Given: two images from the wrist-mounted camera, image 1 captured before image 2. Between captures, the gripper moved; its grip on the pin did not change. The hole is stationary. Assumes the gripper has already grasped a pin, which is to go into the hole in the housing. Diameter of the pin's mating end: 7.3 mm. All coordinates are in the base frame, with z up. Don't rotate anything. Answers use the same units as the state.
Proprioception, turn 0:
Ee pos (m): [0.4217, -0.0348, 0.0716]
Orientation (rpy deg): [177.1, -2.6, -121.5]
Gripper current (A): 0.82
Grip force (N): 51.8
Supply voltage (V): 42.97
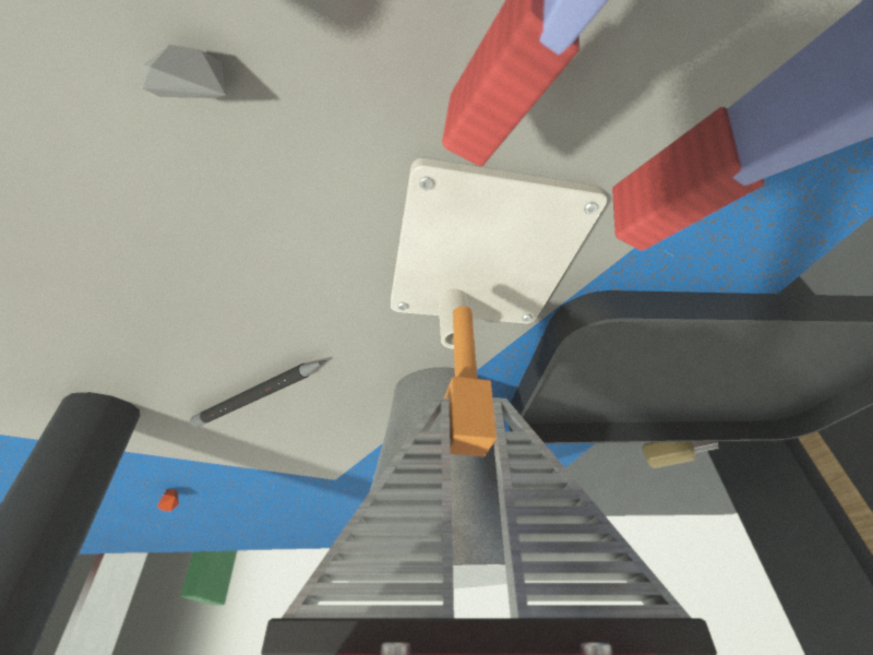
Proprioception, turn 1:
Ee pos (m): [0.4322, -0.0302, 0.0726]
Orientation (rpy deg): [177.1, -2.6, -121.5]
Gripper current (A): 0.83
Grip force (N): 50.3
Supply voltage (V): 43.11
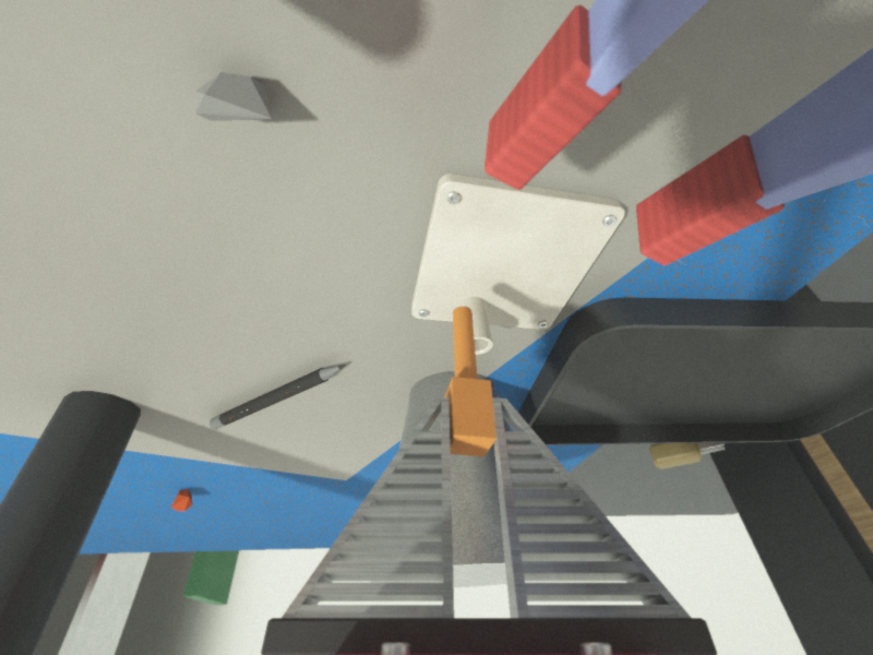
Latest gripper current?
0.83 A

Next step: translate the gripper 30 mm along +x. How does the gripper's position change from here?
[0.0300, 0.0000, 0.0000]
